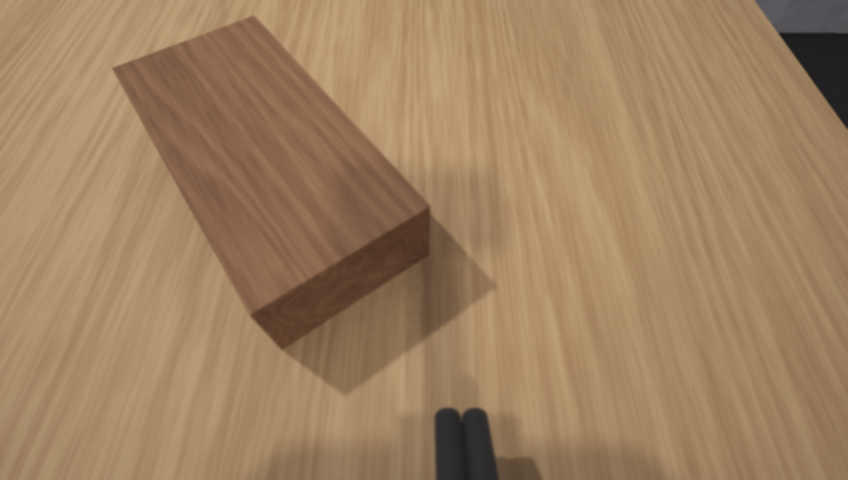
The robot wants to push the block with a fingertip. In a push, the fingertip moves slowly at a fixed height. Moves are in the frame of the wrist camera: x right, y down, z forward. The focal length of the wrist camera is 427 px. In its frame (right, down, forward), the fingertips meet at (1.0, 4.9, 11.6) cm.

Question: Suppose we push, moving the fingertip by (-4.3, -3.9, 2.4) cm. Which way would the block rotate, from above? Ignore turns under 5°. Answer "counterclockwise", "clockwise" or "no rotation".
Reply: no rotation

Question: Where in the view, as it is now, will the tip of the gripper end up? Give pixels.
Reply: (323, 270)
